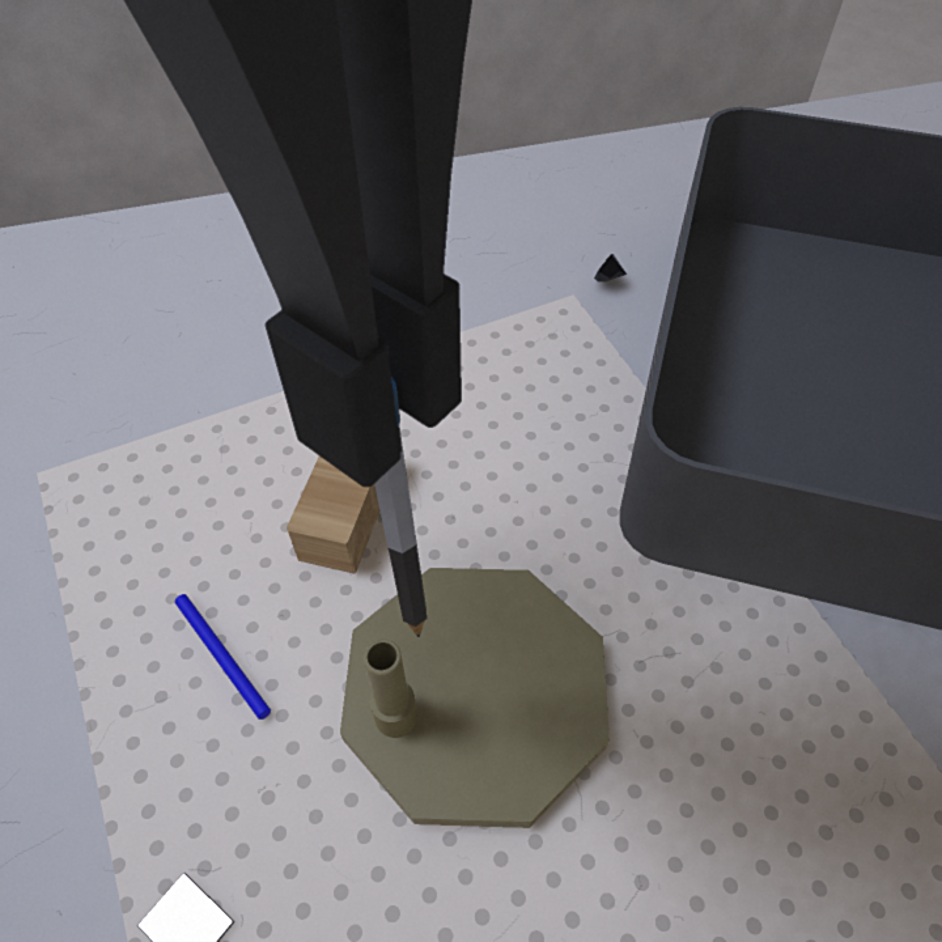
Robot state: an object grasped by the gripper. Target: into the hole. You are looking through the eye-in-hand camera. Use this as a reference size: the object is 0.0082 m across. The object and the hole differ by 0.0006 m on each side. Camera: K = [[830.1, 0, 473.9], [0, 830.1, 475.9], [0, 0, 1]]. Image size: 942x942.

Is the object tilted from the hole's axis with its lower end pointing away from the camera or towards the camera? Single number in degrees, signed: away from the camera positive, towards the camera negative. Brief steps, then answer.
If it were straight, the object would be seen about 25° from end-on
It's seen about 24° from end-on
Its tail end leans 25 - 24 = 1° towards the camera, so its lower end points away from the camera
Final answer: 1

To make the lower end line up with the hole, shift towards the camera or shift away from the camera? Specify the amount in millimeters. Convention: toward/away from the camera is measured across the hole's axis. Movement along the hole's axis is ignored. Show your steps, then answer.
Lower end at [418, 636], hole at [382, 656]
Gap along the axis ≈ 8.1 mm
Pushed straight in, it lands at [420, 646]
Its miss has a component of 1.4 px away from the camera
Scale that way ≈ 2.9 px/mm
Offset = 1.4 / 2.9 = 0.5 mm
Final answer: 0.5 mm towards

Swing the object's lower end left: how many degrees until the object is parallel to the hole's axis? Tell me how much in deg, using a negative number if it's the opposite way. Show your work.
Lower end at [418, 636]
50 mm back along its center line: [405, 559]
If it were straight, that would be at [407, 556]
The difference has a component of 3.0 px left
At about 3.8 px/mm, that's 3.0 / 3.8 = 0.8 mm
Its tail end leans asin(0.8 / 50) = 1° that way, so its lower end points right
Final answer: 1
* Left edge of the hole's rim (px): [367, 659]
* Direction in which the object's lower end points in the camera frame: [0.02, 0.56, 0.83]
